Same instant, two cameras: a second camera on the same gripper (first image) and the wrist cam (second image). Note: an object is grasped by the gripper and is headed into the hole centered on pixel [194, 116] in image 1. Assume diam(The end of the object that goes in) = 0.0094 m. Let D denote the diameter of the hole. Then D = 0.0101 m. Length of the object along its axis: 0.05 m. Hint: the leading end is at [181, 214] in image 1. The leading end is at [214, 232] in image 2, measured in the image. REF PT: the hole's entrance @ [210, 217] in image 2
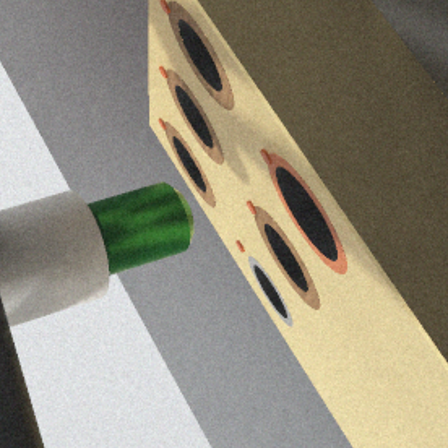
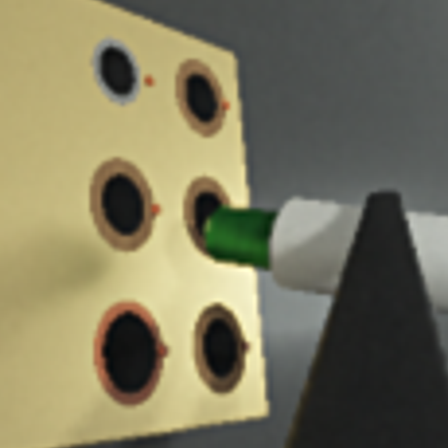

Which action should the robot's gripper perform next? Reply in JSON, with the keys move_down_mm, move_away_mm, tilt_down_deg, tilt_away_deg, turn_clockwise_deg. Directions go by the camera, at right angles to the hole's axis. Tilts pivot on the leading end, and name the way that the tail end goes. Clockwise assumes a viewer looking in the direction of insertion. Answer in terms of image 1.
{"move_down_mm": -10.5, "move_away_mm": 8.4, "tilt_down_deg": 11, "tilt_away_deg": 15, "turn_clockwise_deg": 0}

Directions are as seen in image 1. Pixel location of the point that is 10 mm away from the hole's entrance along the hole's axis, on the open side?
[131, 150]

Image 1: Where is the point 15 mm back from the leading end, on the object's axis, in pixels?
[77, 246]

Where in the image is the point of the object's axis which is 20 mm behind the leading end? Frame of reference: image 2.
[325, 248]

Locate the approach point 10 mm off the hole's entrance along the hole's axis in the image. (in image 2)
[255, 205]

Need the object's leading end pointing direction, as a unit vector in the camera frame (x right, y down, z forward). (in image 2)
[-0.93, -0.05, 0.35]

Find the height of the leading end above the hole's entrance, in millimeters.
9.7

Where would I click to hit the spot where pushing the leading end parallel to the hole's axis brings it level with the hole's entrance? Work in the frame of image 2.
[168, 244]

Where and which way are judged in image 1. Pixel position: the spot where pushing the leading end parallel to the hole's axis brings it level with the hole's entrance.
[245, 178]
